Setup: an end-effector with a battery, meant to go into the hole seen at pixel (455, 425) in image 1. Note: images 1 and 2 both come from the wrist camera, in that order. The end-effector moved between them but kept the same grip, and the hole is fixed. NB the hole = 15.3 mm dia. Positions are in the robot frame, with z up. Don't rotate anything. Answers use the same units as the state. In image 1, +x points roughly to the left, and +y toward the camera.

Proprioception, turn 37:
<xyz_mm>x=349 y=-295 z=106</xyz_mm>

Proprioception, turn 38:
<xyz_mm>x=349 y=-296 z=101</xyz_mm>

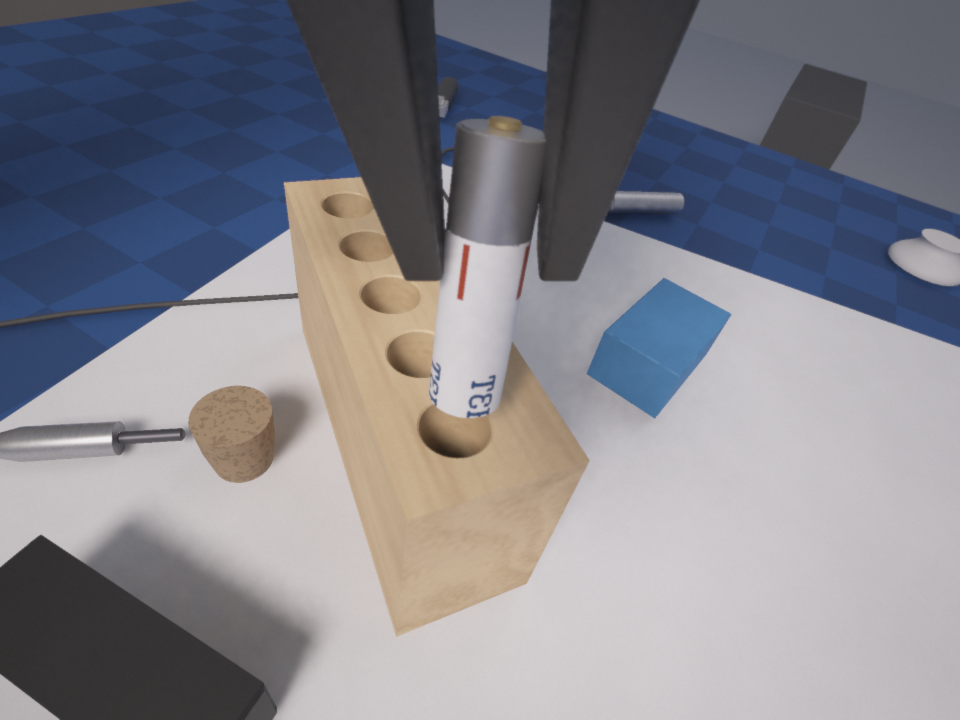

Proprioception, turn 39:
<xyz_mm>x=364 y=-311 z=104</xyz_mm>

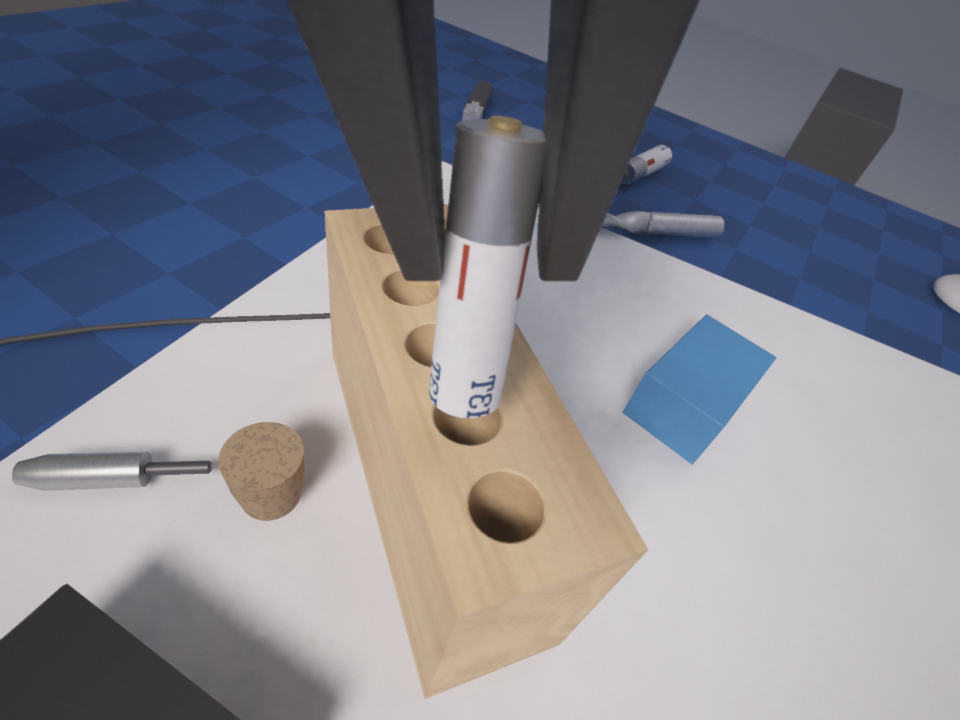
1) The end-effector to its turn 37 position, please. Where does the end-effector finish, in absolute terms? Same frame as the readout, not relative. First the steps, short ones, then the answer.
Now at x=364 y=-311 z=104
Move by x=-15 y=16 z=2
x: 364 - 15 = 349
y: -311 + 16 = -295
z: 104 + 2 = 106
So: x=349 y=-295 z=106
